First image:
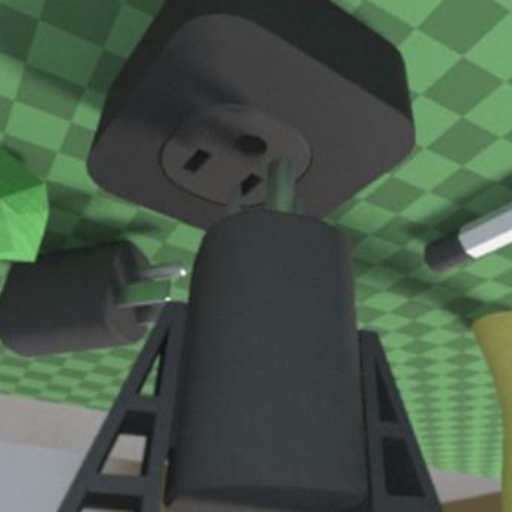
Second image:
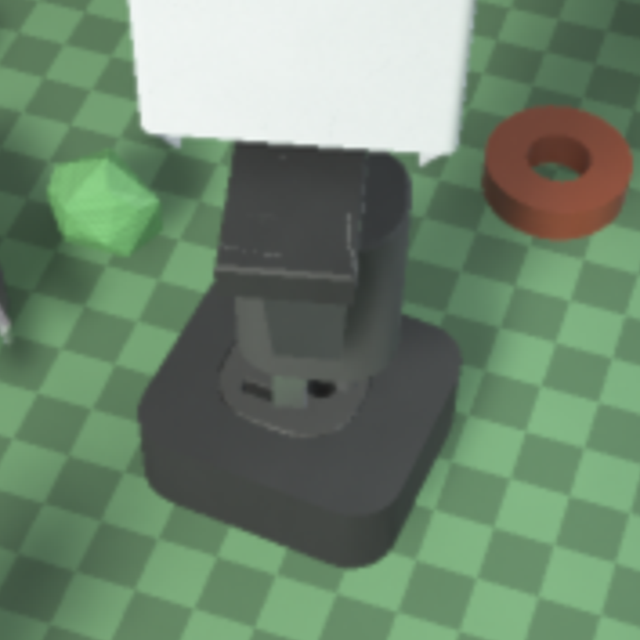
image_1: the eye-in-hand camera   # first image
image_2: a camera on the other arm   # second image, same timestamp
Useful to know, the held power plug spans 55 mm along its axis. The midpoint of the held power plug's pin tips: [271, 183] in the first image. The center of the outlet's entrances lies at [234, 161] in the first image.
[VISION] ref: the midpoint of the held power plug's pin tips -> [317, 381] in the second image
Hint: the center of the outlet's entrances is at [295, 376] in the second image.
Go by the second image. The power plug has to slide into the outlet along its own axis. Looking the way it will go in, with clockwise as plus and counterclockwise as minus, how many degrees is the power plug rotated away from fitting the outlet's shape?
-19°

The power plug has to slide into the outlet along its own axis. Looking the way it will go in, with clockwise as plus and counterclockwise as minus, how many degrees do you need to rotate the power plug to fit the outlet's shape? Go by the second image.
+19°

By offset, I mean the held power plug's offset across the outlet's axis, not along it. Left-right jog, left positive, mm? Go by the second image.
5 mm

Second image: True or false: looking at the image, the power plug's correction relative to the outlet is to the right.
False

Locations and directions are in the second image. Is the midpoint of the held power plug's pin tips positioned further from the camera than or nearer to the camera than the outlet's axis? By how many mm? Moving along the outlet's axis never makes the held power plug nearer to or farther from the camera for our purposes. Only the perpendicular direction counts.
nearer, 7 mm

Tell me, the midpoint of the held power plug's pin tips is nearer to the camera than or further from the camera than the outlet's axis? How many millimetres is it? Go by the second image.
nearer, 7 mm
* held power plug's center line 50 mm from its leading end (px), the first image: [262, 462]
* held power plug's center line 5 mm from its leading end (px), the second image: [317, 366]
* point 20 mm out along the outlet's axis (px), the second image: [295, 314]
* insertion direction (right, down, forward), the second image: [-0.01, 0.54, 0.84]
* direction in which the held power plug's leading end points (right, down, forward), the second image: [0.00, 0.53, 0.85]
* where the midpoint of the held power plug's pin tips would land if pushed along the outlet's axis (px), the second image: [316, 404]
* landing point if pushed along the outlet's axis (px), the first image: [273, 153]
